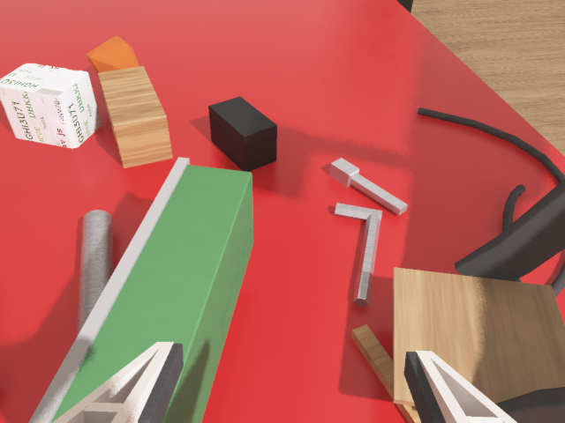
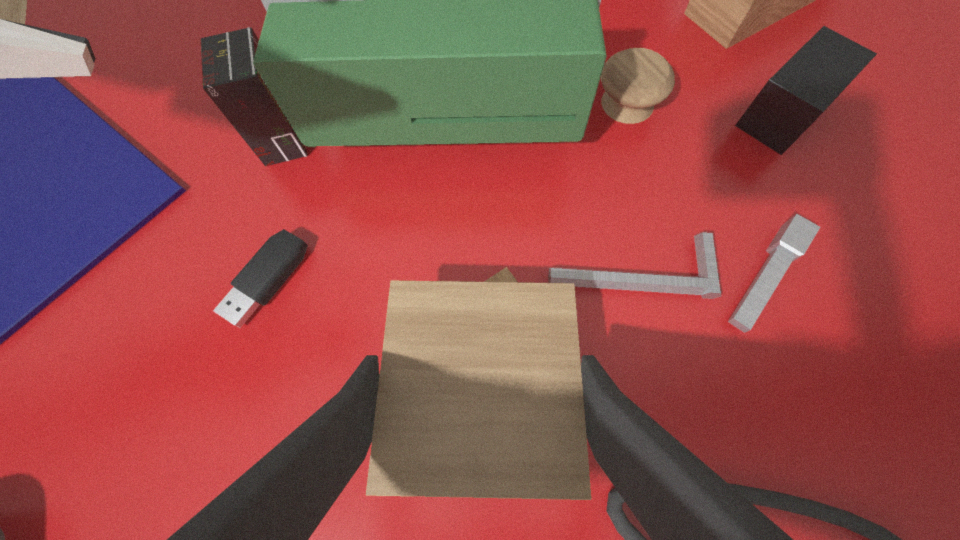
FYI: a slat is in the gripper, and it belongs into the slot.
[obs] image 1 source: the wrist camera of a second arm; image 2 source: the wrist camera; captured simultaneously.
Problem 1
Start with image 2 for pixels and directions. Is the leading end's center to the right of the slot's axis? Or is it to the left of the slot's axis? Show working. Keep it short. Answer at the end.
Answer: Leading end at [482, 283], slot at [493, 119]
Gap along the axis ≈ 67.1 mm
Pushed straight in, it lands at [481, 133]
Its miss has a component of 11.4 px left
Scale that way ≈ 2.44 px/mm
Offset = 11.4 / 2.44 = 4.7 mm
=> left
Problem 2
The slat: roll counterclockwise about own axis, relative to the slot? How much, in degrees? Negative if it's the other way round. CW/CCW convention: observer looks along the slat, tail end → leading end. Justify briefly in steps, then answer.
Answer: Across its leading end, its midline runs from [391, 281] to [572, 284]
Matched to the slot, that would run from [392, 282] to [573, 283]
So it's rolled about 2° clockwise
=> -2
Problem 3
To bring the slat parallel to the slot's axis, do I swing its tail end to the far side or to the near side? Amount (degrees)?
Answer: far side, 2°
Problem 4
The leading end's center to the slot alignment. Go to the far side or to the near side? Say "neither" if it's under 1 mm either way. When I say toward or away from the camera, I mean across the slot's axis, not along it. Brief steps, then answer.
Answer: Image 2: leading end at [482, 283], slot at [493, 119]
Image 1: leading end at [393, 326], slot at [234, 282]
Let g be the gap along the axis, d the offset away from image 2's camera, and s the offset to the right in image 2
s ≈ -4.7 mm
In image 2 it looks 55.4 mm out along the axis: 0.74 g + 0.67 d + 0.01 s = 55.4
In image 1 it looks 66.7 mm out along the axis: 0.98 g + 0.14 d + 0.11 s = 66.7
Solving: g = 67.4 mm, d = 8.3 mm
=> near side
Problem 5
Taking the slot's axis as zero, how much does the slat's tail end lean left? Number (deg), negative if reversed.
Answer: 1
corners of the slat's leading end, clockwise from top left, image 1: [393, 267], [393, 398], [392, 402], [392, 271]
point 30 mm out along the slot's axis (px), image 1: [305, 292]
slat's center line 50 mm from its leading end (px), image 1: [522, 344]
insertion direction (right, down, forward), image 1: [-0.99, -0.12, 0.10]
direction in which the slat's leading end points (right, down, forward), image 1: [-0.98, -0.10, 0.14]
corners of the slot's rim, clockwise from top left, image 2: [410, 117], [576, 114], [575, 120], [411, 123]
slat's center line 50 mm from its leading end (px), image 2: [479, 431]
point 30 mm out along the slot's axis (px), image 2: [494, 182]
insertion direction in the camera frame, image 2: [0.00, -0.92, 0.39]
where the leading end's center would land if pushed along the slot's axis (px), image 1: [233, 303]
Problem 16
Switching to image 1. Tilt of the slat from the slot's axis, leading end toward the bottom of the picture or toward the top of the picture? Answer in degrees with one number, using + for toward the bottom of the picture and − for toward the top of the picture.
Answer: 1
